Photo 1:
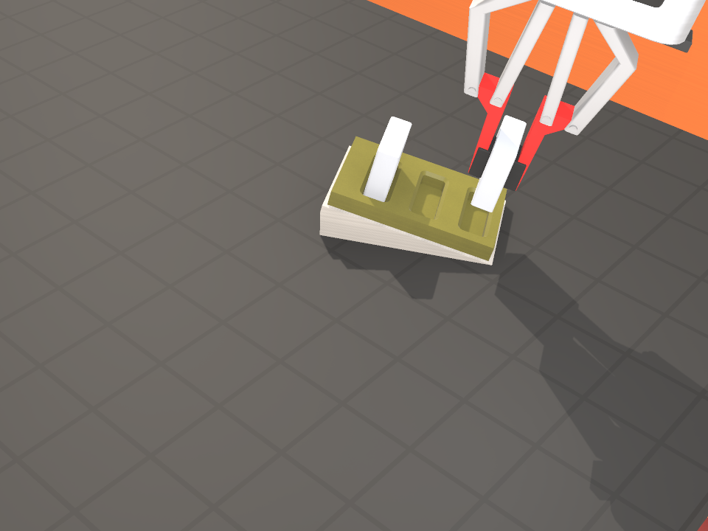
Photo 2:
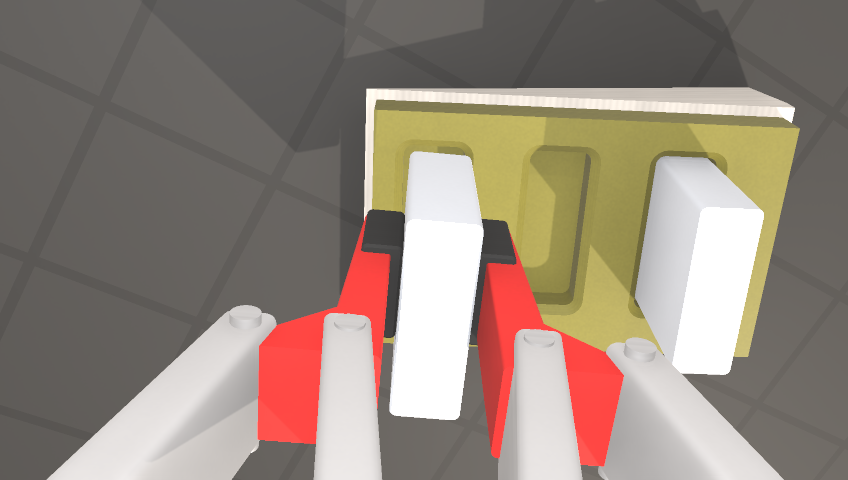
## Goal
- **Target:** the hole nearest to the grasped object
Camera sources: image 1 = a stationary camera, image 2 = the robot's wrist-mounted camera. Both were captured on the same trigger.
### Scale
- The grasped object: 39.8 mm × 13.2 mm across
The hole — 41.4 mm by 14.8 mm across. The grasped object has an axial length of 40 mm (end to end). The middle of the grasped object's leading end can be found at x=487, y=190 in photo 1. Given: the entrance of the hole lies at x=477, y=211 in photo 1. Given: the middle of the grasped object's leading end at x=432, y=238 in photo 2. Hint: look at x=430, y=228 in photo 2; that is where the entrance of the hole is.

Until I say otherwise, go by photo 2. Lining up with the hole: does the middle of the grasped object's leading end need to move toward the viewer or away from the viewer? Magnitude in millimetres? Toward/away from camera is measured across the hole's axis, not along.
away, 6 mm
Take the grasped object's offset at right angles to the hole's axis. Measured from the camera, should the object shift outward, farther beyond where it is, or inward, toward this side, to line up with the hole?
Outward
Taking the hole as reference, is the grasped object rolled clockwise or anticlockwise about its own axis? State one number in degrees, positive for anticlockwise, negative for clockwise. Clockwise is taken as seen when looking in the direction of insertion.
-3
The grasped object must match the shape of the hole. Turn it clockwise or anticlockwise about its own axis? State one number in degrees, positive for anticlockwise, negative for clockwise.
3
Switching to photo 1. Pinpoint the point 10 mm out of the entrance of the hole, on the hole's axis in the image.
x=482, y=198
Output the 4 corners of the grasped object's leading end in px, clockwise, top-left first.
x=483, y=169, x=503, y=176, x=491, y=212, x=471, y=205
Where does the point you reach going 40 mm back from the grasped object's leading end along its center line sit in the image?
x=510, y=135
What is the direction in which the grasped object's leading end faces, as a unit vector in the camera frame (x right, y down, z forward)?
[-0.24, 0.72, 0.65]
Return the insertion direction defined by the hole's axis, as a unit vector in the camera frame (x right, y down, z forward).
[-0.24, 0.72, 0.65]
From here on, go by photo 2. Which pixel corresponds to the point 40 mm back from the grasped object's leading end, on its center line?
x=434, y=325
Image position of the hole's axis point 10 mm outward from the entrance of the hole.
x=431, y=244
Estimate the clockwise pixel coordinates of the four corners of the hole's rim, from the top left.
x=403, y=147, x=465, y=149, x=455, y=304, x=398, y=301
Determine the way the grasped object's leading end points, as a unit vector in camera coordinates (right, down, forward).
[0.00, -0.39, 0.92]
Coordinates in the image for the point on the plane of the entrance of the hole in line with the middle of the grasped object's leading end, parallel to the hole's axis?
x=431, y=205
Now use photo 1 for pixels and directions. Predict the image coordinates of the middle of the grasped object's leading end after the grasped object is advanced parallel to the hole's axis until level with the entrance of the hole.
x=476, y=217
